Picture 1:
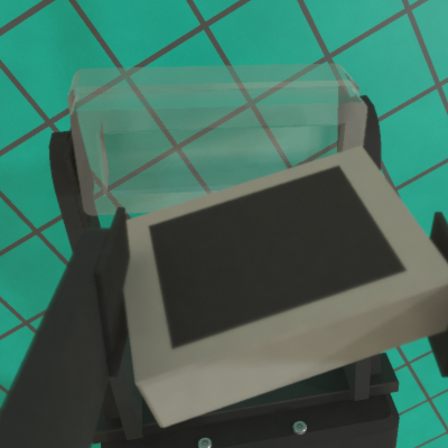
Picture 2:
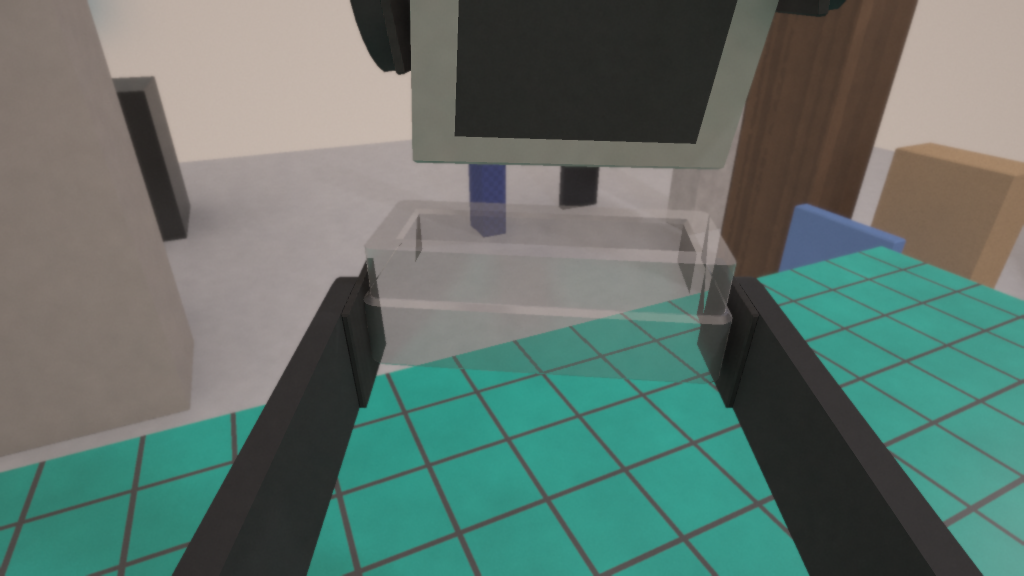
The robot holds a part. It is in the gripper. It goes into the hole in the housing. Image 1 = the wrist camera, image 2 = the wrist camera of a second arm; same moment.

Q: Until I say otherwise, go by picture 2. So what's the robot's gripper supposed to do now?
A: Swing the part's rear end 5.3 degrees to the left and 6.0 degrees further from the camera, pivoting on its leading end. Turn it 14.3 degrees clockwise, as seen from its rear end. Move the part 3 mm to the left and 4 mm further from the camera. Then push it straight in.
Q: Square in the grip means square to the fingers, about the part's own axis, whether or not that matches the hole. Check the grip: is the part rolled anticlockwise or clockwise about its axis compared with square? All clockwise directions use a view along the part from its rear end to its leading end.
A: anticlockwise
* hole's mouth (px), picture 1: (224, 159)
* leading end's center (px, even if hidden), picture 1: (246, 206)
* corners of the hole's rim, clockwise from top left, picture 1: (99, 135), (341, 126), (336, 181), (106, 193)
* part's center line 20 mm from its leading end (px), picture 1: (269, 263)
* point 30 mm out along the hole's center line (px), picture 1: (241, 224)
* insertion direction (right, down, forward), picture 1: [-0.17, -0.54, 0.82]
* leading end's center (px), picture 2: (566, 152)
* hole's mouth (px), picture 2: (547, 228)
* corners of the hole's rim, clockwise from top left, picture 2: (419, 209), (683, 220), (697, 249), (401, 237)
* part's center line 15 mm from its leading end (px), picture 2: (579, 67)
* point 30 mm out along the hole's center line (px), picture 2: (553, 71)
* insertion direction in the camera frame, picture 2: [-0.01, 0.87, 0.48]
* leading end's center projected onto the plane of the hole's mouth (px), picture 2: (562, 236)
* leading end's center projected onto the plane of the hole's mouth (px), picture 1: (236, 172)
